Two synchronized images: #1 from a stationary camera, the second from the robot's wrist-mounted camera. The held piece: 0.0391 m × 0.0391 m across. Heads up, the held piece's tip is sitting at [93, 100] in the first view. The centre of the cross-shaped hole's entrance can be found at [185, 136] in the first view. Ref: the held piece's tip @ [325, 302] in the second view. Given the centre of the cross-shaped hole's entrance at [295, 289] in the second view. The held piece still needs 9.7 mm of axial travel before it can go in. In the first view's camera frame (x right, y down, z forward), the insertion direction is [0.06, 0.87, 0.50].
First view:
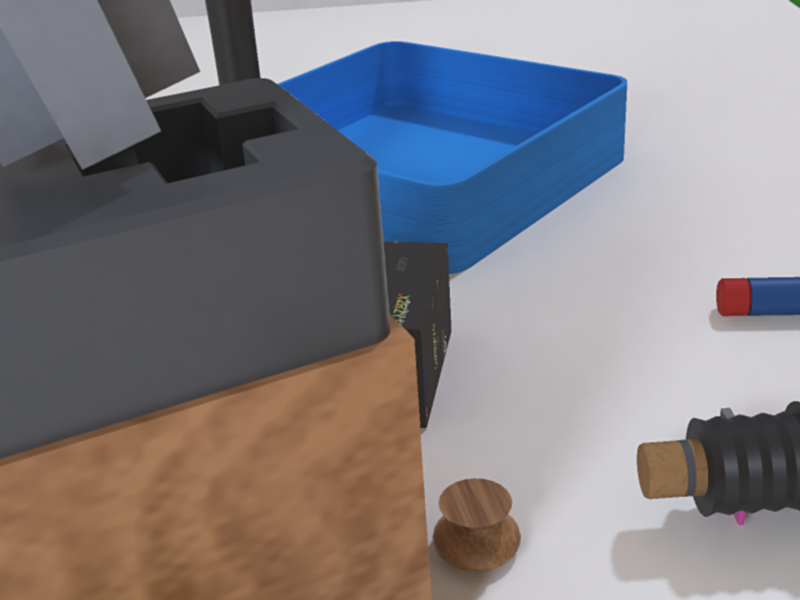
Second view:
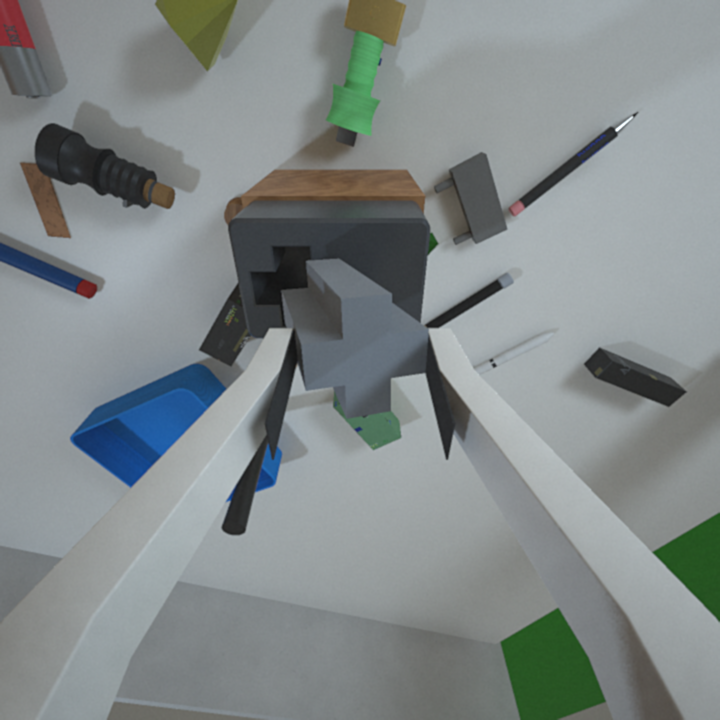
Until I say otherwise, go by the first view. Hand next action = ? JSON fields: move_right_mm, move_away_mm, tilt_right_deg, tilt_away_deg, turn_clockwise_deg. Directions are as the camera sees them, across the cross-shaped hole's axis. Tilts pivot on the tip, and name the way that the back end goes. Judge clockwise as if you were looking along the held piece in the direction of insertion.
{"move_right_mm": 15.5, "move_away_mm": 0.4, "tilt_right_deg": 13, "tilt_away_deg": 14, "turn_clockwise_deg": 0}
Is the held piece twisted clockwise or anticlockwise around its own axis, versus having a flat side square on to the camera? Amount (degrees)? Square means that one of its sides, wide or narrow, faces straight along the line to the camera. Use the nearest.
anticlockwise, 1°
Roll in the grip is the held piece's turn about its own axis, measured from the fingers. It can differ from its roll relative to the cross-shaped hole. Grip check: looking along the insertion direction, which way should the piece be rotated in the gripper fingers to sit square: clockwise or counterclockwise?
Clockwise
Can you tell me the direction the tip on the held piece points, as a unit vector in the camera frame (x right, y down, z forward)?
[0.22, 0.67, 0.71]
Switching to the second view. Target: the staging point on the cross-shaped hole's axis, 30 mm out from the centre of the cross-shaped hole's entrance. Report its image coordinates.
[285, 318]
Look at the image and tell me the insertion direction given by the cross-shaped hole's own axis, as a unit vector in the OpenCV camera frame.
[0.00, -0.57, 0.82]
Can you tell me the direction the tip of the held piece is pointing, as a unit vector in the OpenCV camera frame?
[-0.27, -0.38, 0.89]
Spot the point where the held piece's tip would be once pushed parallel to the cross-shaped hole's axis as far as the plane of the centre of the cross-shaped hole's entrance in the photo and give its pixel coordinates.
[326, 293]
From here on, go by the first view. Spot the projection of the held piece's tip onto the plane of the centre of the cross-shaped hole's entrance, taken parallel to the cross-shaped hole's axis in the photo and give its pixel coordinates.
[104, 149]
